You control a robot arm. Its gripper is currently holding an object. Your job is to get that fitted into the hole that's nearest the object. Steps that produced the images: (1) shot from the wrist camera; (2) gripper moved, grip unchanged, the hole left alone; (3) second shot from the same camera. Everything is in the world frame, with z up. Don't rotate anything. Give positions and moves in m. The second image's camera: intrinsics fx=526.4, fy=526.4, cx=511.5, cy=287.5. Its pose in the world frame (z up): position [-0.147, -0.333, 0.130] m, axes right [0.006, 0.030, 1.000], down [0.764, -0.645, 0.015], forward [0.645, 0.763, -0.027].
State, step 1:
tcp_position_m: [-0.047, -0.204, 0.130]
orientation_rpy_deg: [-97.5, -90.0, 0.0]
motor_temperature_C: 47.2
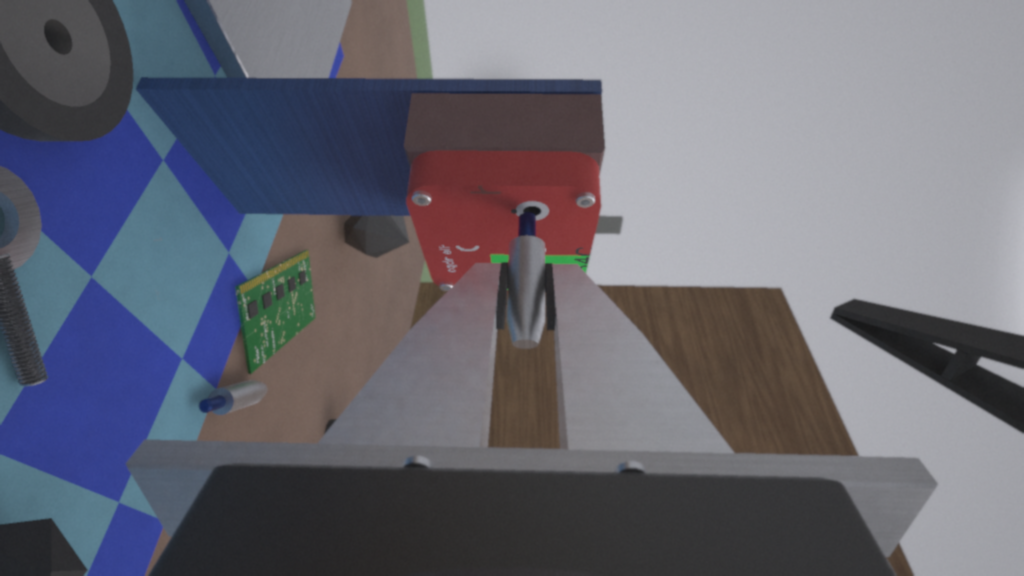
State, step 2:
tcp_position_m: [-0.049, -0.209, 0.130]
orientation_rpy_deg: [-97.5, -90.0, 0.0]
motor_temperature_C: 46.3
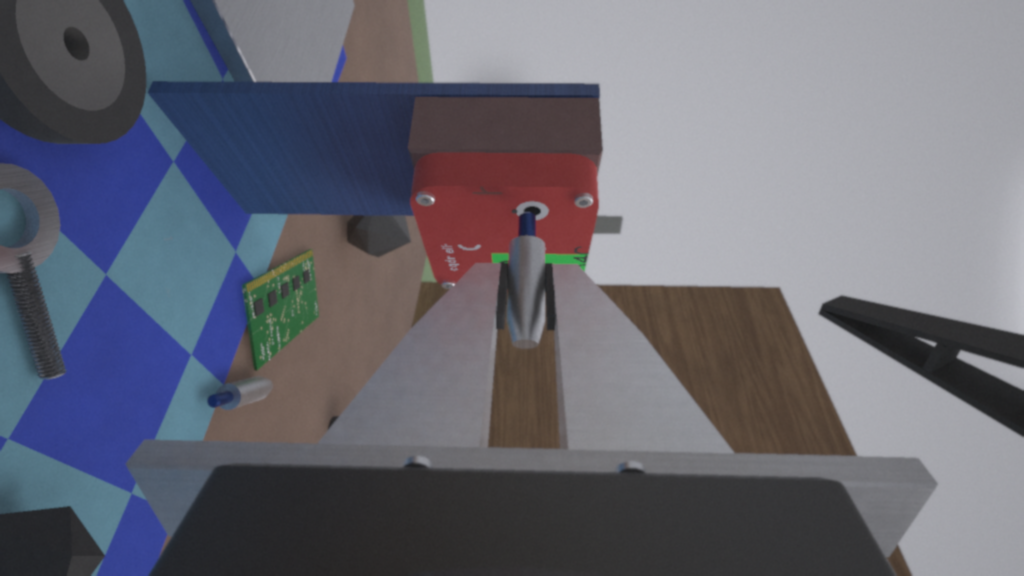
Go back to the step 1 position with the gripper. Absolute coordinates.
[-0.047, -0.204, 0.130]
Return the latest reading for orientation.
[-97.5, -90.0, 0.0]
